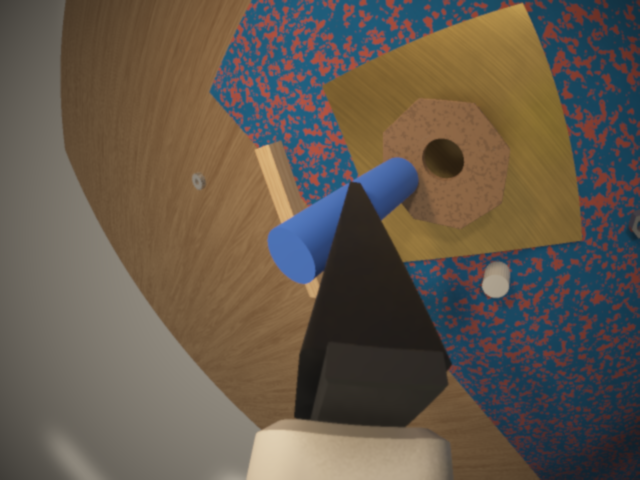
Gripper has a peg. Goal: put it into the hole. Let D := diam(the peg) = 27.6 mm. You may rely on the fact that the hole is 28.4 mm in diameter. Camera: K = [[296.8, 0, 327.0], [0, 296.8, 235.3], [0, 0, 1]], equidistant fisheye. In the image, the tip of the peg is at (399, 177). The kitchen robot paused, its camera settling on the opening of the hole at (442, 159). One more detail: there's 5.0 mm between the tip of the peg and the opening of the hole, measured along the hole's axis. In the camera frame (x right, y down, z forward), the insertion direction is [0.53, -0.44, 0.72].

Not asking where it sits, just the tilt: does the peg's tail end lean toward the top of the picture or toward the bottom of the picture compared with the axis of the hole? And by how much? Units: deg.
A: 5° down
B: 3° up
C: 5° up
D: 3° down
D

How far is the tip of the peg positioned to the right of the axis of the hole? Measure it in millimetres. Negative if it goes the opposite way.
-26.7

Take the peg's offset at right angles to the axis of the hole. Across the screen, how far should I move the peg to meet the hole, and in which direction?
26.7 mm to the right

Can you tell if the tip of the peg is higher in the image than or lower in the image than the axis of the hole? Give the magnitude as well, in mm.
Lower, 16.8 mm

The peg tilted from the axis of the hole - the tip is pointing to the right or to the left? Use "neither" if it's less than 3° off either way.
Right

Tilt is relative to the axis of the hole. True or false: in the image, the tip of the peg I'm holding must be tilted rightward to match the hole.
False

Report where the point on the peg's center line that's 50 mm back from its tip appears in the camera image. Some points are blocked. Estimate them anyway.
(360, 205)

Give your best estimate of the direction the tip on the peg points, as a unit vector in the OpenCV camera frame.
[0.61, -0.46, 0.65]

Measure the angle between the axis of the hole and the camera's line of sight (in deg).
18°

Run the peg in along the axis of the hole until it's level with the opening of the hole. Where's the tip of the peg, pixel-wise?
(401, 175)

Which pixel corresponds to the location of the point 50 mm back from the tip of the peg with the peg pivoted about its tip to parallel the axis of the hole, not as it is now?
(368, 203)
